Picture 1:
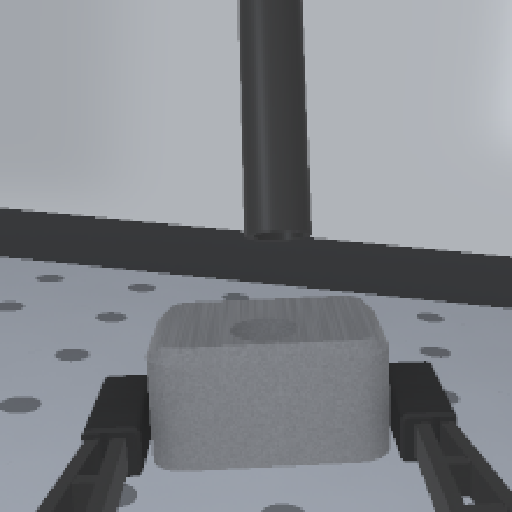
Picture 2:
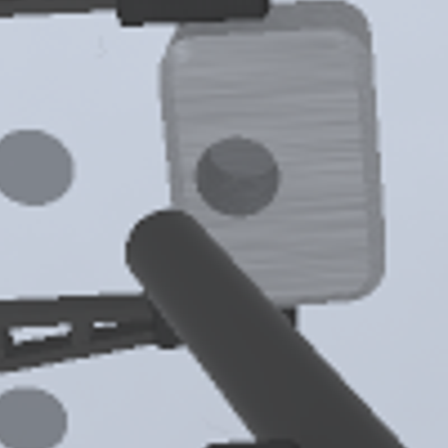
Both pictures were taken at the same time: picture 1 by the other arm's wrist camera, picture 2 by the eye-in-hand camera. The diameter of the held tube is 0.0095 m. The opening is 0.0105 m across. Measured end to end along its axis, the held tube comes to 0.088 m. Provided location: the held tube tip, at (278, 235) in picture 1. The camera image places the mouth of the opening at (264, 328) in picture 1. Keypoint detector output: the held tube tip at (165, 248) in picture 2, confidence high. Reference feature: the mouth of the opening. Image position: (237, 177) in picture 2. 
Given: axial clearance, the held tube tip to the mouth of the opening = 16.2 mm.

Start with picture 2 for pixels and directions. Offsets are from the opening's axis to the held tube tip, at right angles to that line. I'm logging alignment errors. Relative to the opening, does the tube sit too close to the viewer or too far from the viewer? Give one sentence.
It sits too far from the viewer.
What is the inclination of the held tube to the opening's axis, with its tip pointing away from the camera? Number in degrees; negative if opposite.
+7
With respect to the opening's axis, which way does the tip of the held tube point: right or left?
Left
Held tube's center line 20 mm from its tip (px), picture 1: (273, 100)
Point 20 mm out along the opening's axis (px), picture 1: (258, 201)
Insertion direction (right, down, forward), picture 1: [0.03, 0.98, 0.20]
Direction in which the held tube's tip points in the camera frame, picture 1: [0.04, 0.98, -0.18]
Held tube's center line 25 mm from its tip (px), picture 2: (231, 327)
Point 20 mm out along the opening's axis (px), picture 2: (224, 234)
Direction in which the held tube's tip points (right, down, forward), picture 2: [-0.43, -0.25, 0.87]
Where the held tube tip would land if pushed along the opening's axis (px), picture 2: (180, 200)
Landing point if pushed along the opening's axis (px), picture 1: (282, 344)
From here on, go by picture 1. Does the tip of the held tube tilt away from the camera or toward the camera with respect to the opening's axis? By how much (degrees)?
22 degrees toward
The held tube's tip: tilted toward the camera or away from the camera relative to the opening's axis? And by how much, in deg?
22 degrees toward
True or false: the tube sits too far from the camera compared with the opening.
False
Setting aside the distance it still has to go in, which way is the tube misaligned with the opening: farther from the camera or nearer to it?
Nearer
